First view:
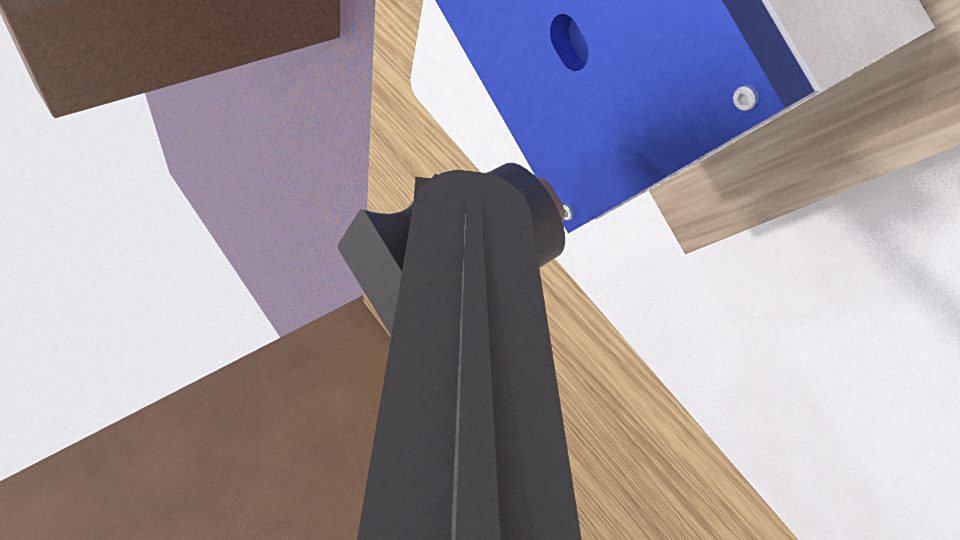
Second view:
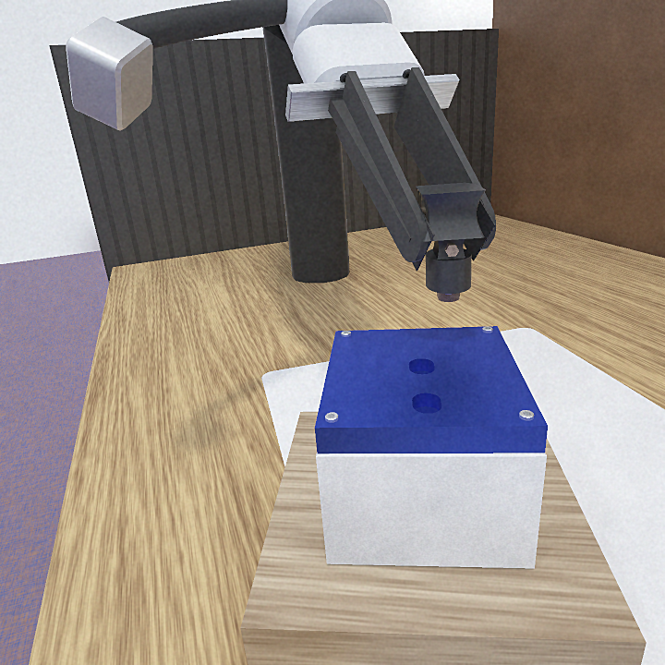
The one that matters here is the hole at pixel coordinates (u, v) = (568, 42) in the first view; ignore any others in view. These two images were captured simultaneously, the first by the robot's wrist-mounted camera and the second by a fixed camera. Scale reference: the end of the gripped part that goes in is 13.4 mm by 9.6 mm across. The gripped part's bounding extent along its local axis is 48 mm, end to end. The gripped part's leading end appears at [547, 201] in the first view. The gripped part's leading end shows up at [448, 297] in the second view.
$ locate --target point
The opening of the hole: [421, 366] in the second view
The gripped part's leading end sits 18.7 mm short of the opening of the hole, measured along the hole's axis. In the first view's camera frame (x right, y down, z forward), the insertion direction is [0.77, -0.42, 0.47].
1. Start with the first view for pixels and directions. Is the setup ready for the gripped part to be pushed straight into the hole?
No. Move the gripped part 33 mm up in the image and 7 mm toward the camera. Then slide it straight in.
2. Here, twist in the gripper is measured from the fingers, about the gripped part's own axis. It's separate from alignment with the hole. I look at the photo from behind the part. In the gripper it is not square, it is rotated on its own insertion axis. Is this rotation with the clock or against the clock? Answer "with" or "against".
with
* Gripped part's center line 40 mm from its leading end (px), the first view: [417, 274]
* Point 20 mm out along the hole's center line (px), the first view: [506, 65]
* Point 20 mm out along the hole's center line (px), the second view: [421, 321]
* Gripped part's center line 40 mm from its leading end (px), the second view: [448, 207]
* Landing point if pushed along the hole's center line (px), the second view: [447, 335]
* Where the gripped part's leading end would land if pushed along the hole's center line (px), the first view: [599, 174]
